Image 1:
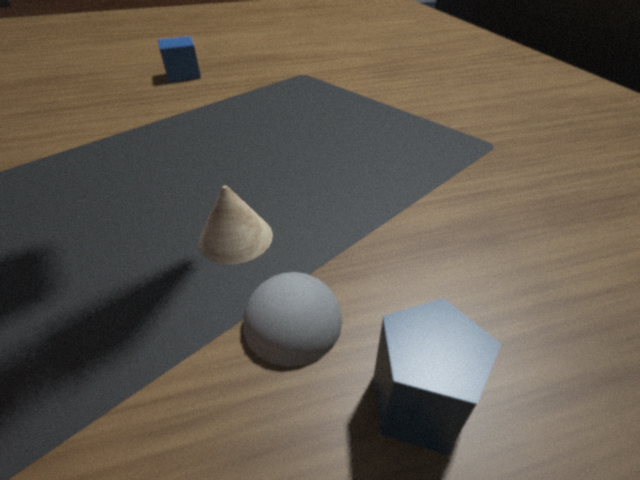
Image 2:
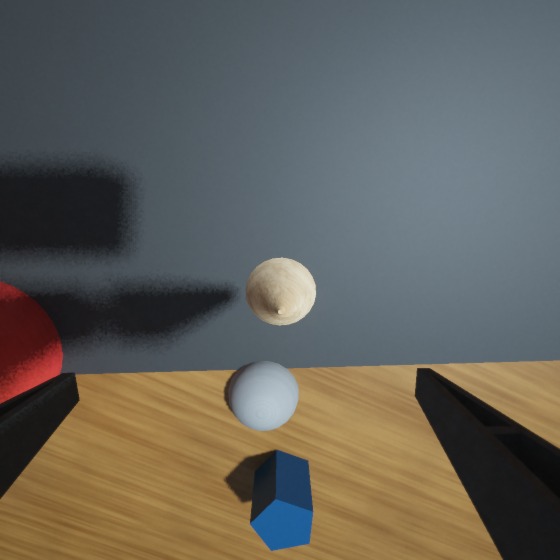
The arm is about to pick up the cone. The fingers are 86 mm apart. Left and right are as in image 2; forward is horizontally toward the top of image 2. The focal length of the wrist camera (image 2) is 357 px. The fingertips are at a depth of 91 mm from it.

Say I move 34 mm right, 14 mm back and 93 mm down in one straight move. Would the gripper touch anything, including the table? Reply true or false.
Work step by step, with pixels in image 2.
Path of the gripper's tip: (245, 384) to (329, 314)
Height above the table: 118 mm to 25 mm
Nothing is in the way.
Answer: false

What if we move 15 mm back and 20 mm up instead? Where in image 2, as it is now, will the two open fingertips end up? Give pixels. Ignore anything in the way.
(35, 501) and (443, 497)

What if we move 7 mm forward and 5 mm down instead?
(83, 352) and (411, 347)
